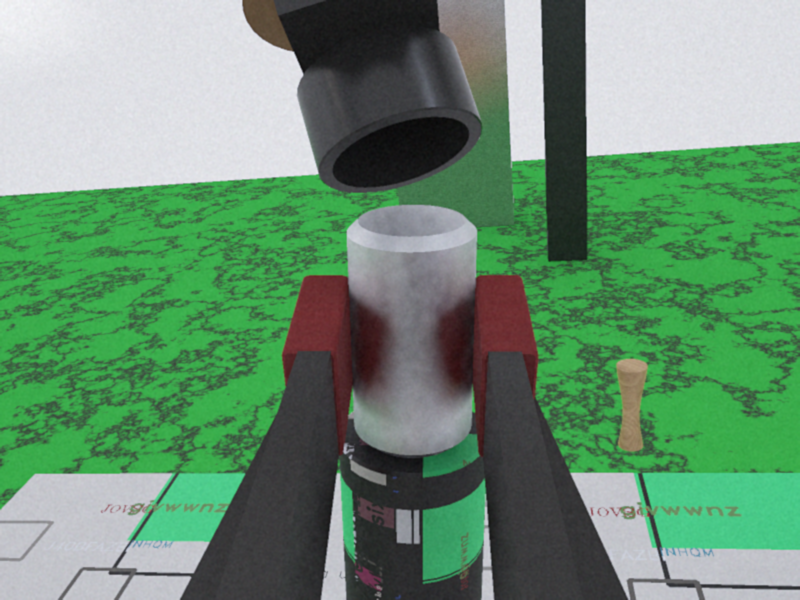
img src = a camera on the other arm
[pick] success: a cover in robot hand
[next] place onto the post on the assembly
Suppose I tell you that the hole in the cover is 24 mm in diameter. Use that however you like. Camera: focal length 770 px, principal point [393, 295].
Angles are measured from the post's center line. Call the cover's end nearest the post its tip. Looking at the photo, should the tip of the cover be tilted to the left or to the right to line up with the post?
To the left.
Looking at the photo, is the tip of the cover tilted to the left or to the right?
To the right.
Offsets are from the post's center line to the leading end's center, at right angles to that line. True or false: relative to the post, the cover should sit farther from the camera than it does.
True
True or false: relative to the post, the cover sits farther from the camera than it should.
False
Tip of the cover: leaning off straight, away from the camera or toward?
Toward
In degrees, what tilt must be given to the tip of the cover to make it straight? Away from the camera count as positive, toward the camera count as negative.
+36.9°
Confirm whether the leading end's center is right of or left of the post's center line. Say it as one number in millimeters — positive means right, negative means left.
-1.7
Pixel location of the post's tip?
[411, 219]
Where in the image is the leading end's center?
[401, 154]
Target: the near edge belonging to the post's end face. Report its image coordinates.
[412, 236]
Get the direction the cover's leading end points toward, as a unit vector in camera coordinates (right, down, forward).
[0.27, 0.93, -0.24]
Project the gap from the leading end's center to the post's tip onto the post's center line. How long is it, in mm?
11.8 mm
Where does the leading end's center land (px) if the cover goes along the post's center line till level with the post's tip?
[402, 221]
